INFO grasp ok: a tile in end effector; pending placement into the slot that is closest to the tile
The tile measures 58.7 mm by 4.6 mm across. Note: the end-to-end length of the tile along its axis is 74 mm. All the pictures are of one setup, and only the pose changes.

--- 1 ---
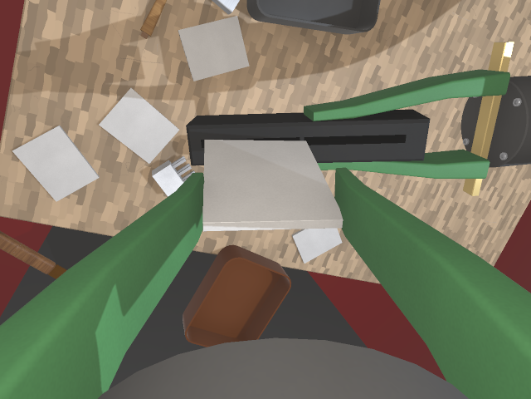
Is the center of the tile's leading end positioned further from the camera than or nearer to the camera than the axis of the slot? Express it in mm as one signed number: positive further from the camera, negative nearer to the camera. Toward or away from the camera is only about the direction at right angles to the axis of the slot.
-2
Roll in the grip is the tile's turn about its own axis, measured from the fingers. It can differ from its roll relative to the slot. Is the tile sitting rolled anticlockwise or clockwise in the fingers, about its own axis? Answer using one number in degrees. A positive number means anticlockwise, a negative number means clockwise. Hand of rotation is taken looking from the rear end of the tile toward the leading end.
-6
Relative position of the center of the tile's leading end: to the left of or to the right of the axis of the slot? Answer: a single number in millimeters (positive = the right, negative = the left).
4
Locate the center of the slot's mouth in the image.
(250, 142)
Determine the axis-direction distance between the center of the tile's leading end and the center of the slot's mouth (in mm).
7

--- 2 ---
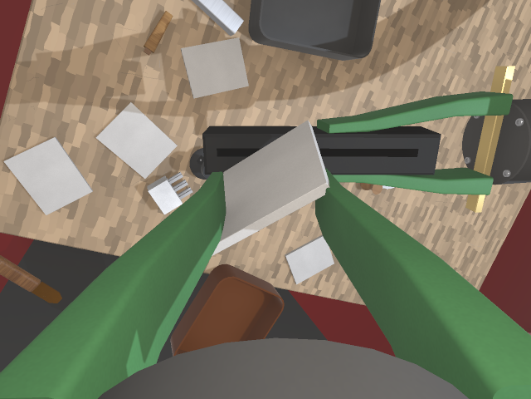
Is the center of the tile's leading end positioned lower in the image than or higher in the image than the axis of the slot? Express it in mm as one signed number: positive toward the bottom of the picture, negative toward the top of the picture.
-3
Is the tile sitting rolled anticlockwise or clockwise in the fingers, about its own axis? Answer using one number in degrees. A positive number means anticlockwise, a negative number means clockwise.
32
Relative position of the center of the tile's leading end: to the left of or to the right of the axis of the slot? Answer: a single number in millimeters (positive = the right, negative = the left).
0
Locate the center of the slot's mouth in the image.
(266, 152)
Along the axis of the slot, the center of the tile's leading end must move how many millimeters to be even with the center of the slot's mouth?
Hard to tell from nearly end-on: about 0 to 14 mm. A look from the side would help.

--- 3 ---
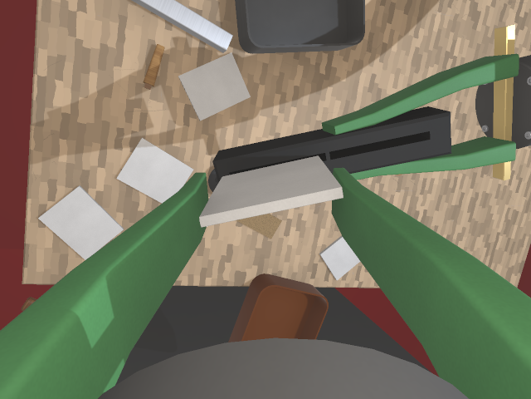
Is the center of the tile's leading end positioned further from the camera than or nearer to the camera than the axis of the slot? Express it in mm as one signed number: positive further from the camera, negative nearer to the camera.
1
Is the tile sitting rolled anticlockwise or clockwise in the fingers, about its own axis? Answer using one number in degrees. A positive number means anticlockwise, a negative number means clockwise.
11
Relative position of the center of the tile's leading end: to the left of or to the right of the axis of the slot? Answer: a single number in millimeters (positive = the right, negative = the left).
-4
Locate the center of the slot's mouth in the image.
(277, 166)
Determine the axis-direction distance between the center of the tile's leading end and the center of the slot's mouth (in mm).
2
